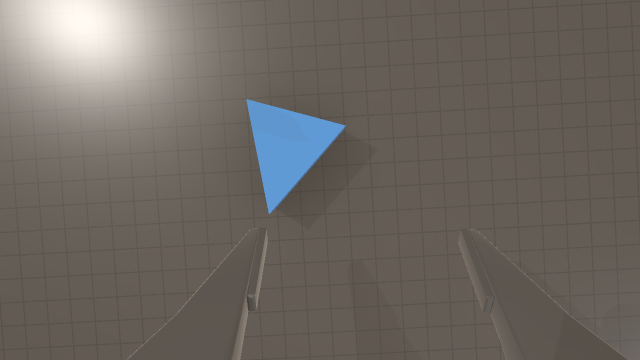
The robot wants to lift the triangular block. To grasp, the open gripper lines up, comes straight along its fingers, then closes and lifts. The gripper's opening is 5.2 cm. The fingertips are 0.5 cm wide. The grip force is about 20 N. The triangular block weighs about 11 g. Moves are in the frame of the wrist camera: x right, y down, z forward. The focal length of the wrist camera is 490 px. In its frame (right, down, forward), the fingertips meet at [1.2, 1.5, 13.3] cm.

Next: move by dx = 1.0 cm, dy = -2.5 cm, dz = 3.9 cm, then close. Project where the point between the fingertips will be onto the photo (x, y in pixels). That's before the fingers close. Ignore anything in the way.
[382, 151]

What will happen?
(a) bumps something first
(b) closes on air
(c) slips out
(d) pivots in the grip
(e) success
a
